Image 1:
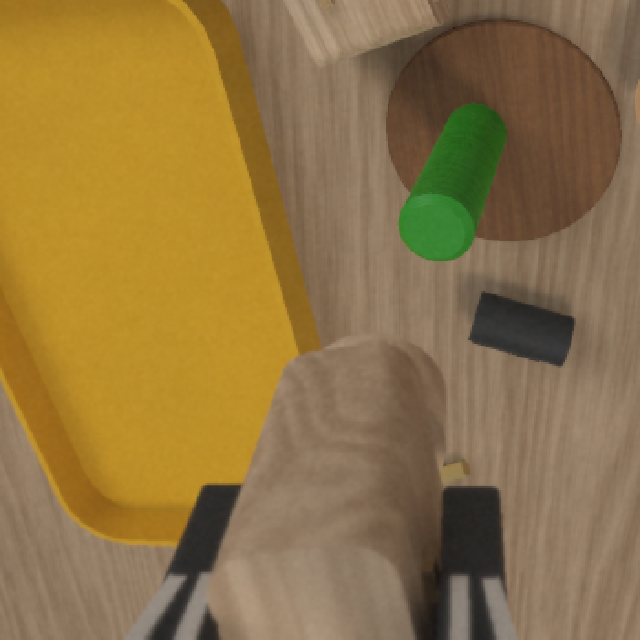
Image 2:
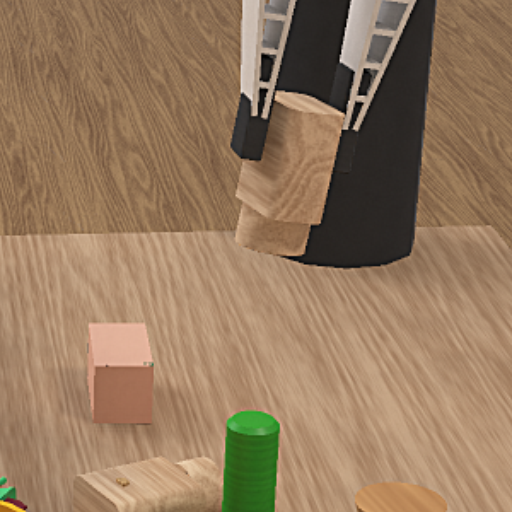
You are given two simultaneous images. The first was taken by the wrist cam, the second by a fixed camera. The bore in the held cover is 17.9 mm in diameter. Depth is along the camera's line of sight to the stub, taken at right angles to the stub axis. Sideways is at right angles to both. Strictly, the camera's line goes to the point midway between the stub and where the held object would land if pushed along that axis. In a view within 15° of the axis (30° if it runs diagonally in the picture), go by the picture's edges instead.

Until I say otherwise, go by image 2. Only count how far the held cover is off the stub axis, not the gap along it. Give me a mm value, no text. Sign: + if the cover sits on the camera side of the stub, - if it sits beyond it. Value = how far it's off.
-4.9
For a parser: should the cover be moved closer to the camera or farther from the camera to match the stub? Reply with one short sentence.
It should be moved closer to the camera.
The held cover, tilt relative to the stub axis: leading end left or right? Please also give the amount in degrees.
left, 8.6°
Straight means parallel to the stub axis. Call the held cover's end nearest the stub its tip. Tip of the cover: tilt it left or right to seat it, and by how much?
Right by 8.6°
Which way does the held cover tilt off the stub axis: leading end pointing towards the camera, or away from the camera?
towards
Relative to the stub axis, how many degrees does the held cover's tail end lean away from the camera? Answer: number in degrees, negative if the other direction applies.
7.2
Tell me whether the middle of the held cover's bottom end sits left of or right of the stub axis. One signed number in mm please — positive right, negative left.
1.8
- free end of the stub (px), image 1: (434, 232)
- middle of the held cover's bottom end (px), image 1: (374, 394)
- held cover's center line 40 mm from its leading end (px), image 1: (338, 617)
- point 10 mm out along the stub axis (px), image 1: (424, 255)
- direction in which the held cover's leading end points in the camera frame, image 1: [-0.02, -0.38, 0.92]
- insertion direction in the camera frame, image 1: [0.16, -0.45, 0.88]
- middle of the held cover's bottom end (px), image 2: (269, 246)
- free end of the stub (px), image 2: (253, 419)
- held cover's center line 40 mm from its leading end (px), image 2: (296, 123)
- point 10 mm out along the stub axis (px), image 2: (255, 391)
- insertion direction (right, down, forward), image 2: [0.03, 0.92, 0.39]
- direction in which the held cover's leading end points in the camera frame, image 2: [-0.14, 0.94, 0.30]
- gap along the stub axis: 58.3 mm
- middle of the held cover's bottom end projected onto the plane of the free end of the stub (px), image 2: (259, 413)
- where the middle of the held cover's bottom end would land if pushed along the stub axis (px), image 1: (447, 215)
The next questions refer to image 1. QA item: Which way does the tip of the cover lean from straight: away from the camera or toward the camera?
The tip leans 8.1° away from the camera.
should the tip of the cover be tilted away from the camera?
no
